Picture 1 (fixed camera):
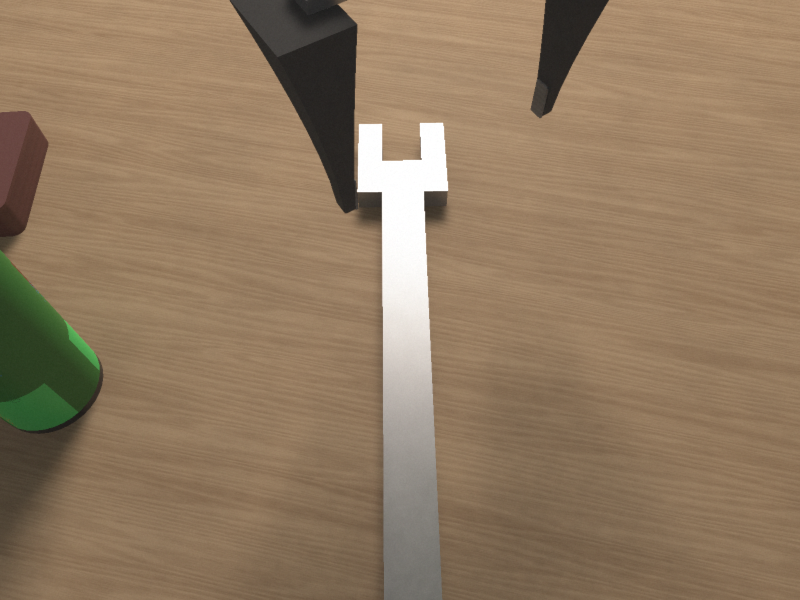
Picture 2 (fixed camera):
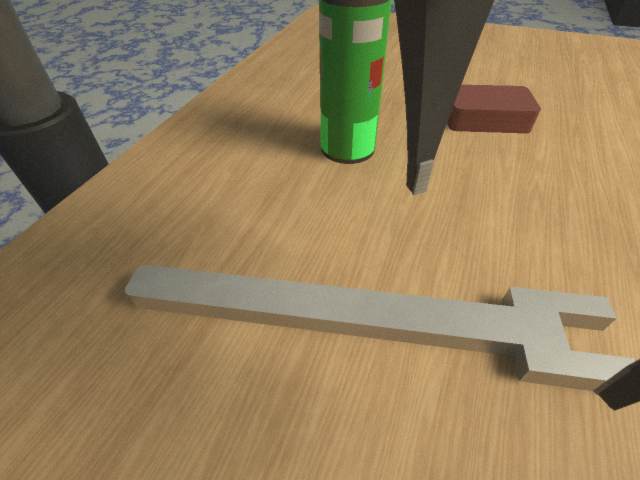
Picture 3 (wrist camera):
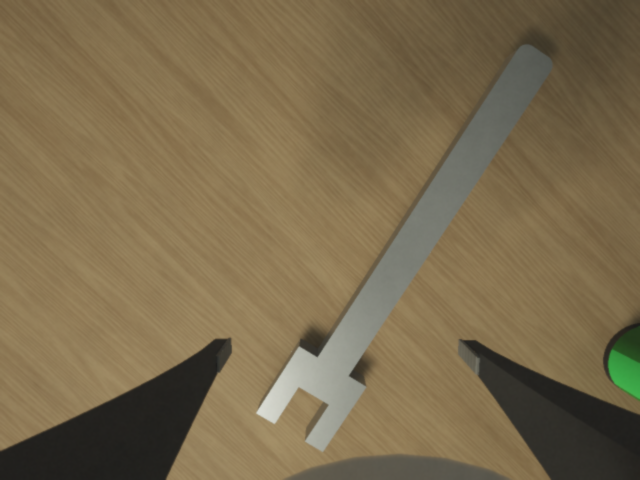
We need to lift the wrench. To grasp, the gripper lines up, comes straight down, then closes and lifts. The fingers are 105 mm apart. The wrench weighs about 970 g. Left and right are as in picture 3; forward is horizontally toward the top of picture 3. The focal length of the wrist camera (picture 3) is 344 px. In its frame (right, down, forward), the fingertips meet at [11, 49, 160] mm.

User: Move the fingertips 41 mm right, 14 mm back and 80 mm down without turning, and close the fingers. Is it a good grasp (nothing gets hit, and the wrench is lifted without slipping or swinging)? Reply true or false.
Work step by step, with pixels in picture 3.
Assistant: Open fingertips: [321, 317] and [471, 318]
Their height above the table: 7 mm
Way in: clear.
The fingers overlap it by 8 mm from their tips.
Width at the pads: 30 mm
Once gripped, the pads press on it about 25° from head-on.
Weight: about 970 g
Center of mass: [393, 269], 42 mm horizontally from the middle of where it's gripped
That's more twist than the pads can resist.
Answer: false
